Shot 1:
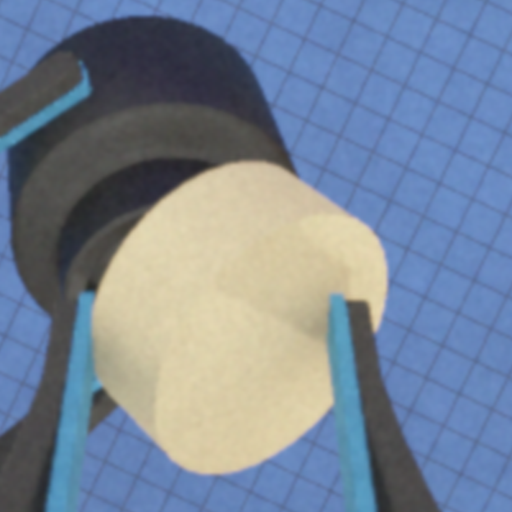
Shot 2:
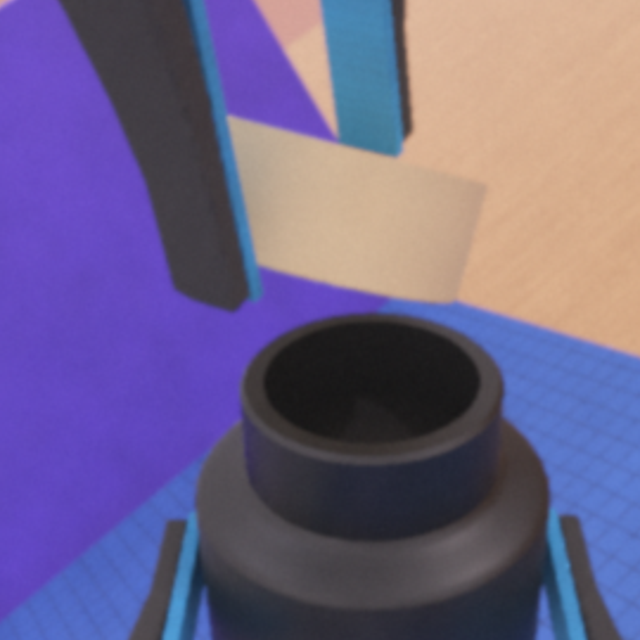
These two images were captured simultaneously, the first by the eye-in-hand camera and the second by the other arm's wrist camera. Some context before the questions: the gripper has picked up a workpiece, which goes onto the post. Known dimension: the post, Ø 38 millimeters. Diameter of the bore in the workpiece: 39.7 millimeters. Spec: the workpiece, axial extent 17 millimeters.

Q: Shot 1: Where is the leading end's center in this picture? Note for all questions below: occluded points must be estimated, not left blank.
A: (208, 287)
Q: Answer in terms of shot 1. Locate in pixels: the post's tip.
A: (175, 297)
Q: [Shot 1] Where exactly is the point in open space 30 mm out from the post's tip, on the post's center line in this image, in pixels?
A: (204, 422)
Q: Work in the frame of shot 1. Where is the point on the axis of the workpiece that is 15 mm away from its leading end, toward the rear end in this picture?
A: (269, 339)
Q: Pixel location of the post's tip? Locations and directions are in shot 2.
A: (372, 377)
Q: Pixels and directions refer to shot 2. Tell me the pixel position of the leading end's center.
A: (309, 262)
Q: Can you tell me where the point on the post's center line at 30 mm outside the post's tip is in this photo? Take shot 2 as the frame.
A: (370, 185)
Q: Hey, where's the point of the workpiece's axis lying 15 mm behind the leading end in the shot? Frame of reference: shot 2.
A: (334, 158)
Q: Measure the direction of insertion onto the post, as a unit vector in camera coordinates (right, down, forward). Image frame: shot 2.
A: [0.00, 0.83, 0.56]
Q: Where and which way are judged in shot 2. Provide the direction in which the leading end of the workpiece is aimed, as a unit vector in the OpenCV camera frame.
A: [-0.25, 0.95, 0.17]
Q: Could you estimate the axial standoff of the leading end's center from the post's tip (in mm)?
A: 13.9 mm
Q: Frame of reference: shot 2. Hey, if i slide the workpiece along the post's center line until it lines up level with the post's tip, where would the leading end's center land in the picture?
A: (312, 344)
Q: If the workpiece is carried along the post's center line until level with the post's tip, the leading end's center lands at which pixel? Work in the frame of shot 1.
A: (194, 235)
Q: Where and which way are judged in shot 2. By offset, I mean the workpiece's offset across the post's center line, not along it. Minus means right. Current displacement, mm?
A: 8.5 mm
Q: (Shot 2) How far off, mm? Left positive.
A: 8.5 mm
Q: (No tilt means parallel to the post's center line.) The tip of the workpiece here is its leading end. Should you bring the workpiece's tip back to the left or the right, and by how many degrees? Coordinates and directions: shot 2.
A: The right, 16°
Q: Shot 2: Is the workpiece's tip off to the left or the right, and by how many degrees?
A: The left, 16°
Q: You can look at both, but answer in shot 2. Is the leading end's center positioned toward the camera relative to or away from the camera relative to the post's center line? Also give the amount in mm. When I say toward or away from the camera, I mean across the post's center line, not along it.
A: away, 9.4 mm
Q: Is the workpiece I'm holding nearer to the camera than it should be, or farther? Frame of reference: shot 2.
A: It's farther than it should be.
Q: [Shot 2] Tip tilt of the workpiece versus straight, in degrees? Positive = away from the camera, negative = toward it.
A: -23°
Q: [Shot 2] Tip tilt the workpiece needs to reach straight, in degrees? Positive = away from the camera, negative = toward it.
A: +23°
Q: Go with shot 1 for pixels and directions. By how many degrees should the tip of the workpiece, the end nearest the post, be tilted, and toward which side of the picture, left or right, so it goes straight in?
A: 27° to the right
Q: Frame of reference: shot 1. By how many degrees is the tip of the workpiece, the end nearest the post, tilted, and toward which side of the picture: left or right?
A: 27° to the left
